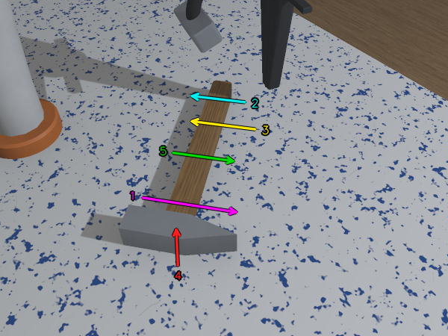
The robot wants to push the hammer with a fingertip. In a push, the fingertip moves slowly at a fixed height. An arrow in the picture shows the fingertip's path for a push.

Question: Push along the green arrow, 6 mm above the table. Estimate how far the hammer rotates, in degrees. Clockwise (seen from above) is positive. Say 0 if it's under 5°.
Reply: 30
